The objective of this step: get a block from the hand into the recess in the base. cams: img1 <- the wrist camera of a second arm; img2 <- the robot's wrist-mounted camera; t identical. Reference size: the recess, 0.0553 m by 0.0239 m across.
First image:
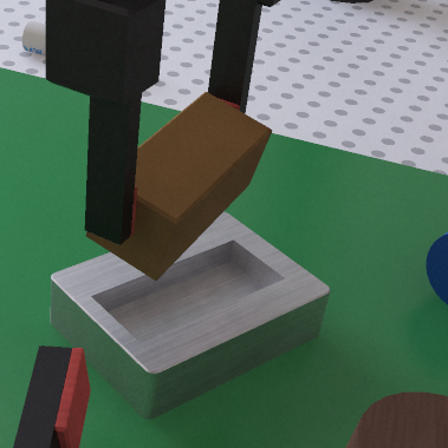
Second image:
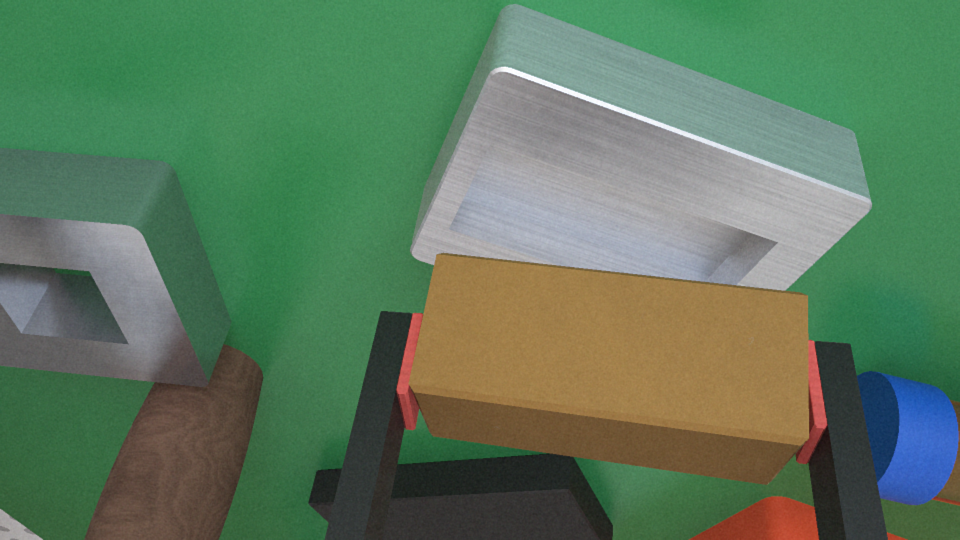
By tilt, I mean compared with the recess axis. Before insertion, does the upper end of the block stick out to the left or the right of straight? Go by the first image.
right

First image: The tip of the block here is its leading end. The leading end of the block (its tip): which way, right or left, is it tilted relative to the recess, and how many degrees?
Left, 10°

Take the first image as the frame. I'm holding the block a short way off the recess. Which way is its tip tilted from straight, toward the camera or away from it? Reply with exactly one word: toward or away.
away

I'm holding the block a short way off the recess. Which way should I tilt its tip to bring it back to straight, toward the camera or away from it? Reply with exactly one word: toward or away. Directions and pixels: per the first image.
toward

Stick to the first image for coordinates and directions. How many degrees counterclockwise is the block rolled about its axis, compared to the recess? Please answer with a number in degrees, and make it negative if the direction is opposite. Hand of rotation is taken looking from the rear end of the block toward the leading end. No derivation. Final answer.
22

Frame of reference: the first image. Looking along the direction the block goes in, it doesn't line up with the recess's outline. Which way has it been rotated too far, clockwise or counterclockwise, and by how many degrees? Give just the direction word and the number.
counterclockwise 22

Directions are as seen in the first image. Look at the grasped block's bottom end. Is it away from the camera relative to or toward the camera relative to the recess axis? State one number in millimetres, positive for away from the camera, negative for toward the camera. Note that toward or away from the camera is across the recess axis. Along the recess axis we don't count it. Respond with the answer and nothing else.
4.4

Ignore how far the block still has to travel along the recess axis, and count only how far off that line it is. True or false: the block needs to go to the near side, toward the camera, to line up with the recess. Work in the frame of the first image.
True

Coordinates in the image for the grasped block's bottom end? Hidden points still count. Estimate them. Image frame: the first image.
(171, 211)

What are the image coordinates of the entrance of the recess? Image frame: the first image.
(190, 287)

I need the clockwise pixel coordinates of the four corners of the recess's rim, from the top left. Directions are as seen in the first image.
(90, 296), (233, 239), (285, 278), (140, 342)

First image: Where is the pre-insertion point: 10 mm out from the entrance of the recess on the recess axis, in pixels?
(194, 260)

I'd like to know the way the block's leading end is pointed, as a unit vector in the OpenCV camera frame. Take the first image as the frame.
[-0.23, 0.65, 0.73]

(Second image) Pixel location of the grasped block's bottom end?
(612, 302)

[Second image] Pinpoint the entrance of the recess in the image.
(608, 235)

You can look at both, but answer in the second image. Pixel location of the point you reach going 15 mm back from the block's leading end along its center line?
(602, 391)

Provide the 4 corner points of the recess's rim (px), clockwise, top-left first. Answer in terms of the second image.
(491, 143), (778, 242), (708, 313), (448, 229)

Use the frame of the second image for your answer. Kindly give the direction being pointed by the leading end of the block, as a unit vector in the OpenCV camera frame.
[0.17, -0.88, 0.45]

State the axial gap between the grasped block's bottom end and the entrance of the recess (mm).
23.0

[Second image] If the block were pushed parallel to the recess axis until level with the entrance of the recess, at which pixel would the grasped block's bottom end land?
(615, 200)

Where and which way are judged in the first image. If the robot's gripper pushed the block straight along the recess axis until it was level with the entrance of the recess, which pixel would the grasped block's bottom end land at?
(164, 275)

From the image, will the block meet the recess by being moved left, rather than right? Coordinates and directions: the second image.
Yes

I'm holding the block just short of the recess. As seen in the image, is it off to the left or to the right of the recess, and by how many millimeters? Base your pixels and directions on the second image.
To the right, 0.9 mm
